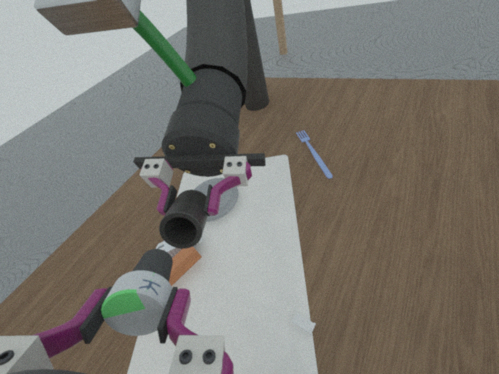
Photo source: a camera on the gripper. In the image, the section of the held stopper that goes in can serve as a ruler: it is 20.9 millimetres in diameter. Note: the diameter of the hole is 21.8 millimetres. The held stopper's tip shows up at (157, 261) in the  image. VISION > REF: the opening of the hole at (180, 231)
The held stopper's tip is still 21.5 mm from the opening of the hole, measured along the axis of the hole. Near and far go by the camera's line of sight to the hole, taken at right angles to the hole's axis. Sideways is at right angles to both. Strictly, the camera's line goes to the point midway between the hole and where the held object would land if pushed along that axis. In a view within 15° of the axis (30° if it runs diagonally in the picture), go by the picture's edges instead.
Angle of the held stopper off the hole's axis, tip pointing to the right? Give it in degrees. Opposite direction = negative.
-4
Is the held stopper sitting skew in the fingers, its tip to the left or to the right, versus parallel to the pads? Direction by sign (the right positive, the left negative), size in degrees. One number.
-4
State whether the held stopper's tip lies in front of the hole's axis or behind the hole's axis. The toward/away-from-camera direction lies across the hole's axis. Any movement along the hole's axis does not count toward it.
Behind
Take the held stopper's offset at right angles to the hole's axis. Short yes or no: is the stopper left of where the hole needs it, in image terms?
Yes
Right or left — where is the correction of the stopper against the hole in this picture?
Right
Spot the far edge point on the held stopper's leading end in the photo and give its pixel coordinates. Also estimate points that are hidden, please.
(151, 272)
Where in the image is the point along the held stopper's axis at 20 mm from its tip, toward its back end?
(146, 286)
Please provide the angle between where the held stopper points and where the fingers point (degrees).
4
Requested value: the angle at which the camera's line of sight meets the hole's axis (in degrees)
36
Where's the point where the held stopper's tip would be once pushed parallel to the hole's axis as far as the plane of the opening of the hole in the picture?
(168, 240)
